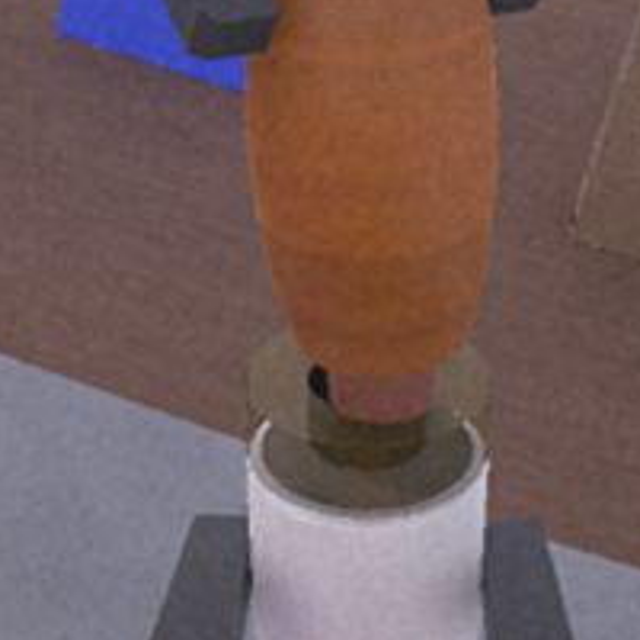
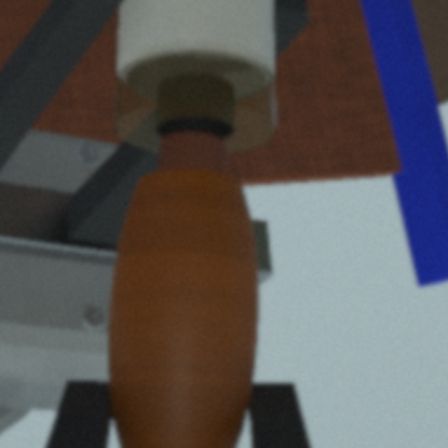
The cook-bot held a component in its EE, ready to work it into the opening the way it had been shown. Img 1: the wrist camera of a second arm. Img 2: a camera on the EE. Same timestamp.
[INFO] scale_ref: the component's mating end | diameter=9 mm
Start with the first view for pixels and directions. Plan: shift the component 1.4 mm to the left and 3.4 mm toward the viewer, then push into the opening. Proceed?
No. That move goes the wrong way. Swing the component's tail end 2.7° to the right, pivoting on its tip. Shift the component 1.4 mm to the left and 3.4 mm away from the viewer. Then slide it straight in.
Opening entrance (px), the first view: (367, 377)
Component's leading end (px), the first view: (384, 394)
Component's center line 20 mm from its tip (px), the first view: (374, 172)
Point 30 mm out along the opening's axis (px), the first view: (369, 39)
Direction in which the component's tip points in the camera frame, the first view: [0.04, 0.93, 0.38]
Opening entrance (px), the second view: (195, 130)
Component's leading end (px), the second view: (193, 143)
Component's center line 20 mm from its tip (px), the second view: (185, 289)
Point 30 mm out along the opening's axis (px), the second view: (193, 359)
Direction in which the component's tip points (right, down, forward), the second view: [0.04, -0.90, 0.42]
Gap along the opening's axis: 0.5 mm
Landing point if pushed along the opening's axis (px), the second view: (193, 139)
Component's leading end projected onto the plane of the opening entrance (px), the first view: (384, 399)
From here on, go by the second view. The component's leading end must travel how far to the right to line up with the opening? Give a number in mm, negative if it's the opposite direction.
0.2
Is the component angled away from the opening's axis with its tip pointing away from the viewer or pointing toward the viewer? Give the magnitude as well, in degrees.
Away, 1.5°
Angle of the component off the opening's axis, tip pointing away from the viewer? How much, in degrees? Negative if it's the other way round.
1.5
